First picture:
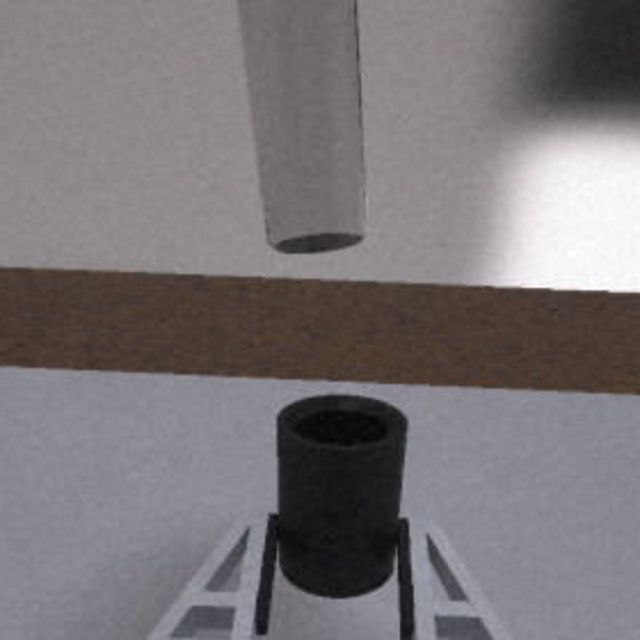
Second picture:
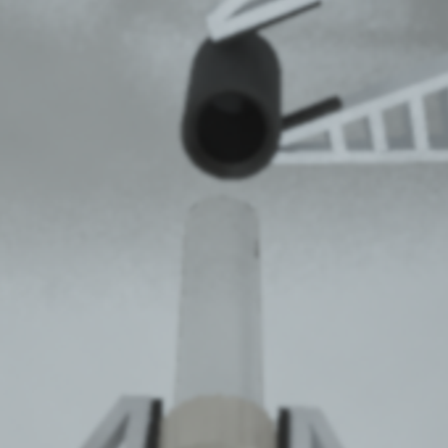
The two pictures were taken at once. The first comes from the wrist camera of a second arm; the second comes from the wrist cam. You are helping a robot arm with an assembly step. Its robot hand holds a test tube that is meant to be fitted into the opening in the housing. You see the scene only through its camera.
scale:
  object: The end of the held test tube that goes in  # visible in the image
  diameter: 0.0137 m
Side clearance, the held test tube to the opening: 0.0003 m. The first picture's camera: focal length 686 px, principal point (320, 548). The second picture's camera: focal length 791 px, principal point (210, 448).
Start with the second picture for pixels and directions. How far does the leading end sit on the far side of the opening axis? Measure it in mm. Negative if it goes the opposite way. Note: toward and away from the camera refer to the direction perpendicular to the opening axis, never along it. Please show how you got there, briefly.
The second picture: leading end at (222, 224), opening at (230, 134)
The first picture: leading end at (317, 242), opening at (342, 420)
Let g be the gap along the axis, d the offset away from the second picture's camera, and s the offset to the right in the second picture
s ≈ -0.2 mm
In the second picture it looks 15.2 mm out along the axis: 0.45 g + 0.89 d = 15.2
In the first picture it looks 23.4 mm out along the axis: 0.91 g + 0.15 d - 0.38 s = 23.4
Solving: g = 24.9 mm, d = 4.5 mm
Answer: 4.5
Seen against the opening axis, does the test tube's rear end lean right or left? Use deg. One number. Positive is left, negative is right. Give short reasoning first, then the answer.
Leading end at (222, 224)
30 mm back along its center line: (219, 345)
If it were straight, that would be at (213, 330)
The difference has a component of 7.9 px right
At about 6.33 px/mm, that's 7.9 / 6.33 = 1.2 mm
Its rear end leans asin(1.2 / 30) = 2° that way, so its leading end points left
Answer: -2
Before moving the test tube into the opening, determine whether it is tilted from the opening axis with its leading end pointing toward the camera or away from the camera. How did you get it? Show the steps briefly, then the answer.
If it were straight, the test tube would be seen about 32° from end-on
It's seen about 38° from end-on
Its rear end leans 38 - 32 = 6° away from the camera, so its leading end points toward the camera
Answer: Toward
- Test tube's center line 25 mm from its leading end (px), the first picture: (297, 8)
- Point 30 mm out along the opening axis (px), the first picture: (350, 203)
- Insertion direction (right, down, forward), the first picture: [-0.02, 0.82, 0.57]
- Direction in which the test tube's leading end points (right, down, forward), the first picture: [0.09, 0.82, 0.57]
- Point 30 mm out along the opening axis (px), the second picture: (224, 217)
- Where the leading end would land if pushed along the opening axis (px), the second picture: (227, 156)
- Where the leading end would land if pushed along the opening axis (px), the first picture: (315, 414)
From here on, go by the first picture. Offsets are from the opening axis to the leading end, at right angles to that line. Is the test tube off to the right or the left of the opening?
It's off to the left.
